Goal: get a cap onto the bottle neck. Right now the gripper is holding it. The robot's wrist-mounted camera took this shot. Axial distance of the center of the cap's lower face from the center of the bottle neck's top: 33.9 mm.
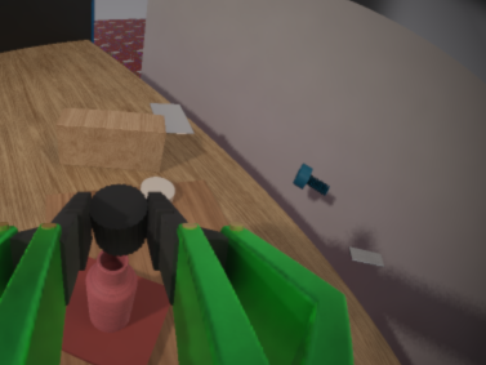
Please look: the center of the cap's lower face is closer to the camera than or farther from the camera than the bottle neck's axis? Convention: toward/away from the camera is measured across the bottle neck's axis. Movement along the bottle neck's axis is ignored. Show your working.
Leading end at [120, 233], bottle neck at [112, 259]
Gap along the axis ≈ 33.9 mm
Pushed straight on, it lands at [117, 266]
Its miss has a component of 6.8 px closer to the camera
Scale that way ≈ 1.4 px/mm
Offset = 6.8 / 1.4 = 4.9 mm
Answer: Closer
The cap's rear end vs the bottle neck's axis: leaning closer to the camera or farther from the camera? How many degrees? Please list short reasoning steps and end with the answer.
If it were straight, the cap would be seen about 37° from end-on
It's seen about 34° from end-on
Its rear end leans 37 - 34 = 3° closer to the camera, so its leading end points farther from the camera
Answer: 3° closer
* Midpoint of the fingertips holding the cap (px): [119, 216]
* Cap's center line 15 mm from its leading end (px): [119, 215]
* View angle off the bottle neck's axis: 31°
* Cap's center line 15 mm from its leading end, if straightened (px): [122, 214]
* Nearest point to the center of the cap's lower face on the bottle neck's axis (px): [114, 225]
